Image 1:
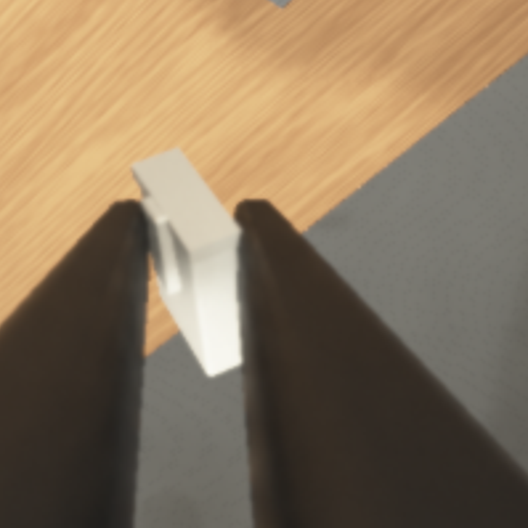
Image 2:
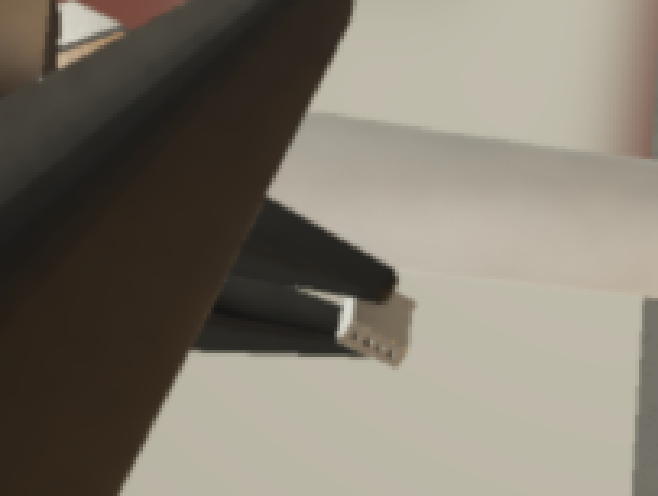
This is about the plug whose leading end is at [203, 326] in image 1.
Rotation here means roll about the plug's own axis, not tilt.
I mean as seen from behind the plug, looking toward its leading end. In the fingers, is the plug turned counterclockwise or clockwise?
counterclockwise
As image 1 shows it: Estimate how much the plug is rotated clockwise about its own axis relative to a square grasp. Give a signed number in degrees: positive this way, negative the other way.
-24
